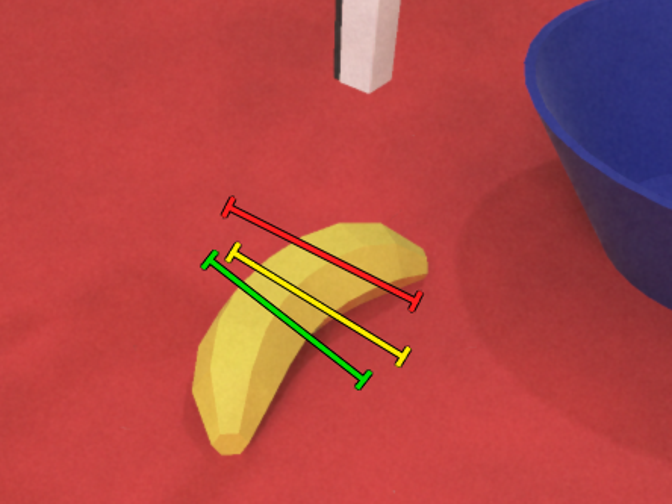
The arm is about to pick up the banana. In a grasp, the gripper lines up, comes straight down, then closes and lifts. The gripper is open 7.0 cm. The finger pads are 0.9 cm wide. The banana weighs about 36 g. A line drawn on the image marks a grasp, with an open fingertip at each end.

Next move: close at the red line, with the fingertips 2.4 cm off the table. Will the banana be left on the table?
Yes
